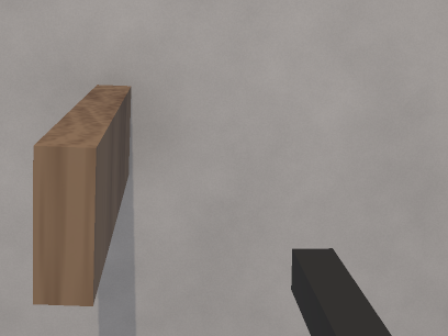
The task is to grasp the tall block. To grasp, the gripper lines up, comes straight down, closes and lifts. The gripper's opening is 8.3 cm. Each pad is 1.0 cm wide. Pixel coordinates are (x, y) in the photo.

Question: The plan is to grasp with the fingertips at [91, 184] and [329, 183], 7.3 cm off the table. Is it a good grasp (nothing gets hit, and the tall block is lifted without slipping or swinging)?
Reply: No.
